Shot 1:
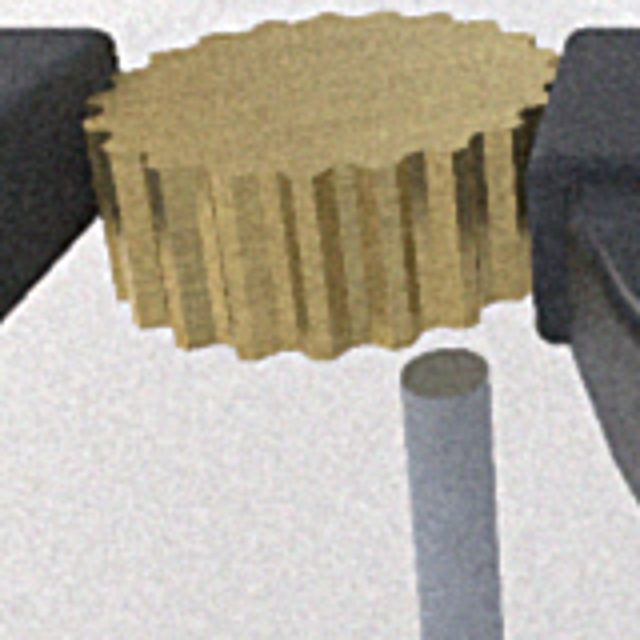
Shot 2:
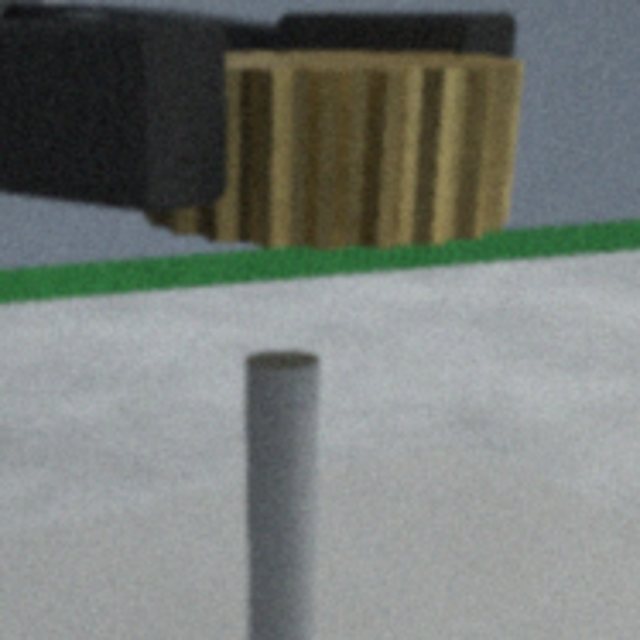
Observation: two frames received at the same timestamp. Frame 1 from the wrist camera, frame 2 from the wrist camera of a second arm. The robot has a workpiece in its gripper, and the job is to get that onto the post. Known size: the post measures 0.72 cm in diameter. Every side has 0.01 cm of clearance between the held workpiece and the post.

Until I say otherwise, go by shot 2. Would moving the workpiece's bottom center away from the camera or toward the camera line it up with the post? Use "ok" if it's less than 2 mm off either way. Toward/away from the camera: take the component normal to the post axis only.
Toward
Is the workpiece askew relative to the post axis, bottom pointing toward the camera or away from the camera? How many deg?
0°
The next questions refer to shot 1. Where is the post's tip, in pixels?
(444, 372)
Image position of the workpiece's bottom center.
(351, 241)
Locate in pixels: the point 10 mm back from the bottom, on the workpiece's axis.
(338, 121)
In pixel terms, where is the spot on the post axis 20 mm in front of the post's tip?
(429, 146)
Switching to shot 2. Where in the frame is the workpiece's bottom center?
(324, 217)
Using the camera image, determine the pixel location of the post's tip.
(282, 359)
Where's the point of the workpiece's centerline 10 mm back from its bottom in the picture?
(328, 100)
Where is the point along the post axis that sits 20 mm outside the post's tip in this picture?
(281, 130)
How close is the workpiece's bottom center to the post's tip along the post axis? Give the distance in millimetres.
11.9 mm
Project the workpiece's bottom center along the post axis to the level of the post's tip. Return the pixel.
(322, 345)
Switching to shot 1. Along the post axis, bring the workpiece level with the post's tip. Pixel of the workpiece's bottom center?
(363, 372)
